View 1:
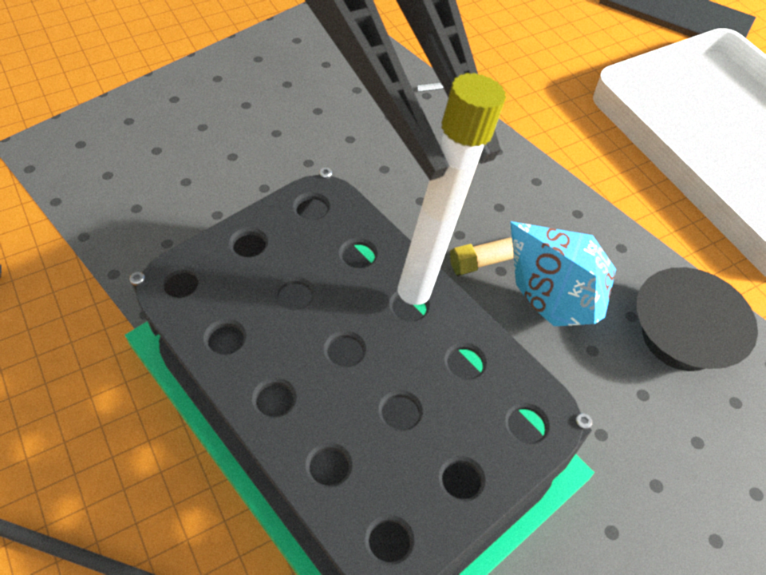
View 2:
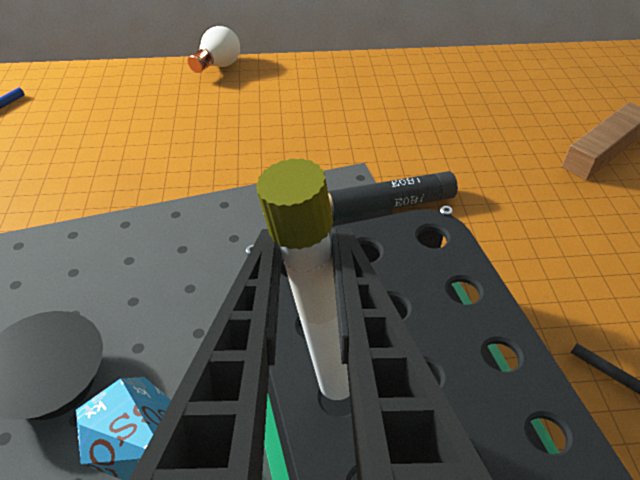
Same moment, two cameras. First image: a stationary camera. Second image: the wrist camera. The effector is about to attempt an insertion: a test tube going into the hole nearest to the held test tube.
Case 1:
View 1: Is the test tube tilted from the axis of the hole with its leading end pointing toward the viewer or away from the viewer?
toward

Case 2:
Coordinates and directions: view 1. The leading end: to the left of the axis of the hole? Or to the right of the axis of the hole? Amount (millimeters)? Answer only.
right, 0.8 mm

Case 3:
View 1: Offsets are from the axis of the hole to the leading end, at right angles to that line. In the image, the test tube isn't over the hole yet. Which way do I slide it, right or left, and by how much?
Left, 0.8 mm

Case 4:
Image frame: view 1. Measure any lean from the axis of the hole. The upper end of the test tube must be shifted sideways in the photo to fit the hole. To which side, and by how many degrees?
Left, 7°

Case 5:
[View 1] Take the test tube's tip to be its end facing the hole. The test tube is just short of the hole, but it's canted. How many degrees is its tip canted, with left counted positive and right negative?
+7°
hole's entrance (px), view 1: (409, 304)
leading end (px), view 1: (413, 292)
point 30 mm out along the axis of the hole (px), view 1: (415, 256)
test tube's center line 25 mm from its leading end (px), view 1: (427, 248)
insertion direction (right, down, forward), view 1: [-0.05, 0.57, 0.82]
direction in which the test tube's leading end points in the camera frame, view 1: [-0.17, 0.62, 0.77]
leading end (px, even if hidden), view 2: (338, 384)
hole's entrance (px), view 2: (339, 396)
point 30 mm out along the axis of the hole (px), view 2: (343, 349)
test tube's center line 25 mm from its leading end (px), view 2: (328, 344)
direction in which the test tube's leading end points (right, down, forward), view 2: [0.14, 0.67, 0.73]
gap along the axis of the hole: 7.8 mm
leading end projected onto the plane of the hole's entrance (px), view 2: (337, 395)
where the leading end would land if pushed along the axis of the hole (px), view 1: (411, 304)
